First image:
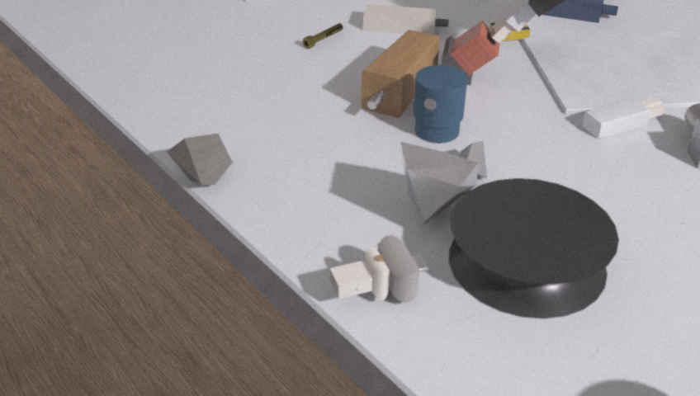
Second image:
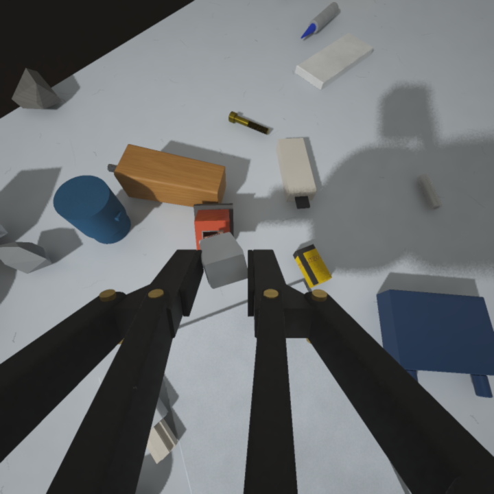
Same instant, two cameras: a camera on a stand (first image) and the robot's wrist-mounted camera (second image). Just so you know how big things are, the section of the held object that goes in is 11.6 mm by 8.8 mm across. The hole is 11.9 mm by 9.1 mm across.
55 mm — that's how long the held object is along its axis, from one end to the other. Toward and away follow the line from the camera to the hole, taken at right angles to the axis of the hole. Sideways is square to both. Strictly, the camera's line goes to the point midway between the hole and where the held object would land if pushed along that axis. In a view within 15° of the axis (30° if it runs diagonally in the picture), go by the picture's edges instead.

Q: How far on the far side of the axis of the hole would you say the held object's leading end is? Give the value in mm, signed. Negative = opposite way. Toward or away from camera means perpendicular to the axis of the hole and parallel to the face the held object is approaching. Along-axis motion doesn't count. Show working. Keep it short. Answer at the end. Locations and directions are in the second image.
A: The second image: tip at (214, 239), hole at (212, 236)
The first image: tip at (493, 36), hole at (490, 37)
Let g be the gap along the axis, d the offset away from the second image's camera, and s the offset to the right in the second image
s ≈ 1.4 mm
In the second image it looks 1.6 mm out along the axis: 0.37 g + 0.93 d - 0.01 s = 1.6
In the first image it looks 2.4 mm out along the axis: 0.95 g + 0.05 d + 0.3 s = 2.4
Solving: g = 2.0 mm, d = 0.9 mm
So: 0.9

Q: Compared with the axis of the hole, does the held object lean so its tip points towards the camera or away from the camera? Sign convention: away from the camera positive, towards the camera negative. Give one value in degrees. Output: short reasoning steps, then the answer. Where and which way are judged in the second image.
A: Tip at (214, 239)
50 mm back along its center line: (226, 267)
If it were straight, that would be at (210, 283)
The difference has a component of 15.6 px towards the camera
At about 2.0 px/mm, that's 15.6 / 2.0 = 7.8 mm
Its tail end leans asin(7.8 / 50) = 9° that way, so its tip points away from the camera
So: 9

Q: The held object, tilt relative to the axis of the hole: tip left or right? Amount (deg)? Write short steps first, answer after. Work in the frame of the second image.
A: Tip at (214, 239)
50 mm back along its center line: (226, 267)
If it were straight, that would be at (210, 283)
The difference has a component of 13.6 px right
At about 2.32 px/mm, that's 13.6 / 2.32 = 5.9 mm
Its tail end leans asin(5.9 / 50) = 7° that way, so its tip points left
So: left, 7°

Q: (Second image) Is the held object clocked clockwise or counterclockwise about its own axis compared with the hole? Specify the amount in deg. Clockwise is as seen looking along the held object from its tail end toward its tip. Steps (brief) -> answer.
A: Across its tip, its midline runs from (205, 242) to (223, 237)
Matched to the hole, that would run from (205, 240) to (224, 238)
So it's rolled about 12° counterclockwise
So: counterclockwise, 12°
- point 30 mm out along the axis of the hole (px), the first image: (526, 13)
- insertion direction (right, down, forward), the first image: [-0.72, 0.45, 0.53]
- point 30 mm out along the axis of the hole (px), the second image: (210, 258)
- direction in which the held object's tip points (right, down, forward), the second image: [-0.22, -0.28, 0.93]
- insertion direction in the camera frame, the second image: [-0.08, -0.42, 0.90]
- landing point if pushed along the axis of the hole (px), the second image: (214, 238)
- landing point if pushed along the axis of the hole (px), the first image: (491, 38)

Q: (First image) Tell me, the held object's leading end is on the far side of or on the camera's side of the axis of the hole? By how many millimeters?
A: far side, 1.5 mm

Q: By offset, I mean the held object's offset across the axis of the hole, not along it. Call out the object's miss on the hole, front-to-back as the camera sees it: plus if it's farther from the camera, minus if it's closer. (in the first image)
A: +1.5 mm
